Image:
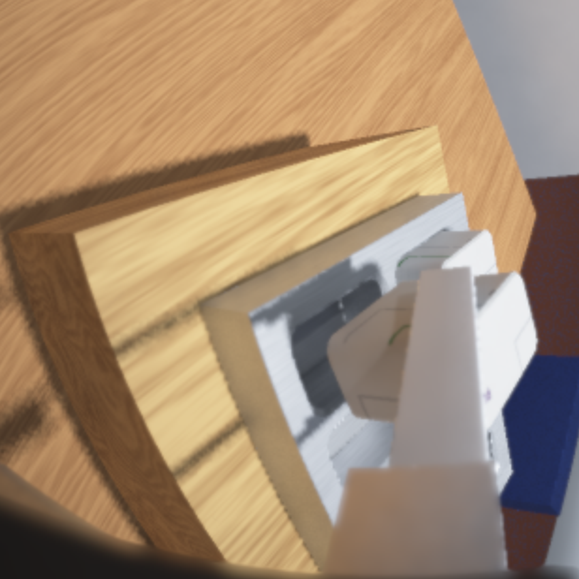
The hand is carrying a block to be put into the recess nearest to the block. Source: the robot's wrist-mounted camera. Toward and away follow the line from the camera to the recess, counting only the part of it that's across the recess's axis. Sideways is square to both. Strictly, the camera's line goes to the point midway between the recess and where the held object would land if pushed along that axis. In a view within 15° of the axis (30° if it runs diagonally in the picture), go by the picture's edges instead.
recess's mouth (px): (352,342)
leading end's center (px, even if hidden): (381,346)
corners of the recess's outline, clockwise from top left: (290,335), (381,274), (399,346), (319,417)
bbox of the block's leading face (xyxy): [323, 279, 427, 421]
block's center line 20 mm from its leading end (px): (439,347)
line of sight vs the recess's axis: 50 deg
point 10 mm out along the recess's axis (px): (377,345)
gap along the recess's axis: 12 mm
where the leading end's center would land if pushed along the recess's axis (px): (351,342)

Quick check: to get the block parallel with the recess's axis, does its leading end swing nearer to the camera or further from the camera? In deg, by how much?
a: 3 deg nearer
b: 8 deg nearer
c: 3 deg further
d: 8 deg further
a

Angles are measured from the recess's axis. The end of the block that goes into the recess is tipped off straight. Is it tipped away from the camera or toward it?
away

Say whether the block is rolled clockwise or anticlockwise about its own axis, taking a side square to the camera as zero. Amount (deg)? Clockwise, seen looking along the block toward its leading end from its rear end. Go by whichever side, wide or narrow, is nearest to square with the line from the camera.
31 deg anticlockwise

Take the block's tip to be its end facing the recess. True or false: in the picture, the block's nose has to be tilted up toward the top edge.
True

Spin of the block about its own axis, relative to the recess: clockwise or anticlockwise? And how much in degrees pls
1 deg anticlockwise
